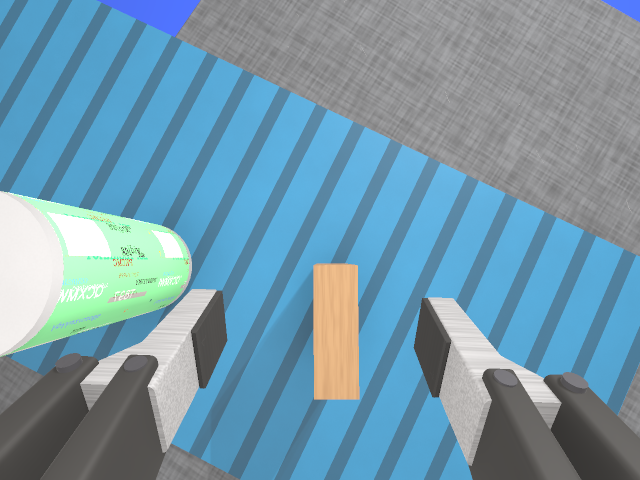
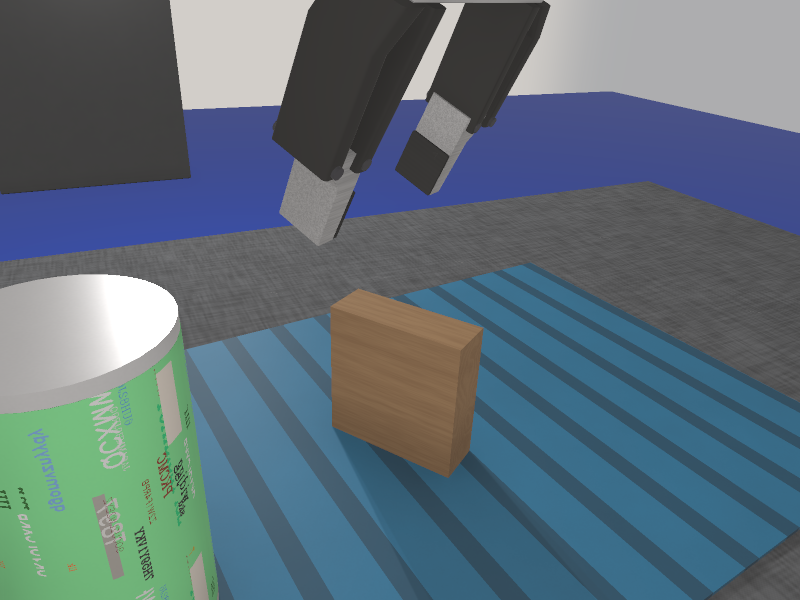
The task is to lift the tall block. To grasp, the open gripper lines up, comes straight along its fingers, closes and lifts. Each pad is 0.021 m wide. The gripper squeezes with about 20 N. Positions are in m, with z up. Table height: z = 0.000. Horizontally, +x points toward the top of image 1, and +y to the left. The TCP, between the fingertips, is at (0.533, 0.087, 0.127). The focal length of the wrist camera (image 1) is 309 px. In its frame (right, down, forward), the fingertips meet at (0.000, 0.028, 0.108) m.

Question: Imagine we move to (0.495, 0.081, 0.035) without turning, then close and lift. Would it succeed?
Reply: Yes.

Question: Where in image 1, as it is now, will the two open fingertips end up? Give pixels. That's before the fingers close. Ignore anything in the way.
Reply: (278, 350) and (384, 354)

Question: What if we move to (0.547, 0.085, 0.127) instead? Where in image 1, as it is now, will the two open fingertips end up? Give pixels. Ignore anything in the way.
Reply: (232, 275) and (422, 281)

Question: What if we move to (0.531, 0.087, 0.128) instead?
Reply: (223, 321) and (419, 328)

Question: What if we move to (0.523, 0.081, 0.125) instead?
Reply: (243, 344) and (433, 351)

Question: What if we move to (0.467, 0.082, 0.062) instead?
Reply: (269, 416) and (392, 421)

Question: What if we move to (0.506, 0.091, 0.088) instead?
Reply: (241, 358) and (385, 364)

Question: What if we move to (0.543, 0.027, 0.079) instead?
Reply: (375, 278) and (509, 282)

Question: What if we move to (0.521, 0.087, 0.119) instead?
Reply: (231, 344) and (412, 350)
